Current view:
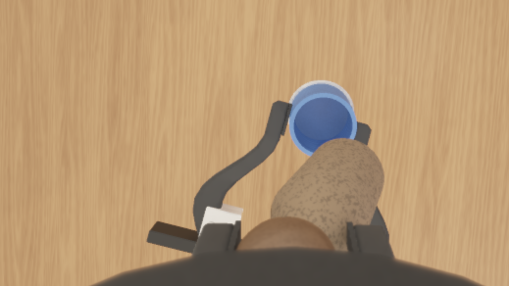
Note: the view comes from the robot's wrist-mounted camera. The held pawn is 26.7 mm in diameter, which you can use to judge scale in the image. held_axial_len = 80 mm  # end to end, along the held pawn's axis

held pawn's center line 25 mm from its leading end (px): (329, 201)
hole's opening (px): (323, 126)
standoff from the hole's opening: 59.6 mm
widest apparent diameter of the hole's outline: 59 px
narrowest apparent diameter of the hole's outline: 57 px
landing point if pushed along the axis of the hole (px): (333, 129)
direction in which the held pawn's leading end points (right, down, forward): [0.27, -0.16, 0.95]
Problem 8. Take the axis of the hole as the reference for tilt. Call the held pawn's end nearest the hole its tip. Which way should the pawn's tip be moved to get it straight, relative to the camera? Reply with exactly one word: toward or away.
toward
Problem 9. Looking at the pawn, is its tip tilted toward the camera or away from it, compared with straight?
away
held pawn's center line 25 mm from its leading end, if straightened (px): (353, 205)
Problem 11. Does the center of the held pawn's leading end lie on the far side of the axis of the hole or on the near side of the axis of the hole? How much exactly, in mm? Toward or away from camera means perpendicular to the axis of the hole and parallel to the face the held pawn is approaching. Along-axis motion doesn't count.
2.7 mm to the far side
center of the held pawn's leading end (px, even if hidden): (345, 175)
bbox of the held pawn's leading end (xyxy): [309, 139, 382, 210]
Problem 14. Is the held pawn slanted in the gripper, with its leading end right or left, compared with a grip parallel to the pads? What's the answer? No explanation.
right
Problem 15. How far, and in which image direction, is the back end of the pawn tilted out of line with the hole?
16° to the left
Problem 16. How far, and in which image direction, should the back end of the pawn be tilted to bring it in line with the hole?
16° to the right
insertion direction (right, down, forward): [-0.01, -0.20, 0.98]
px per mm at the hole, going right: 2.2
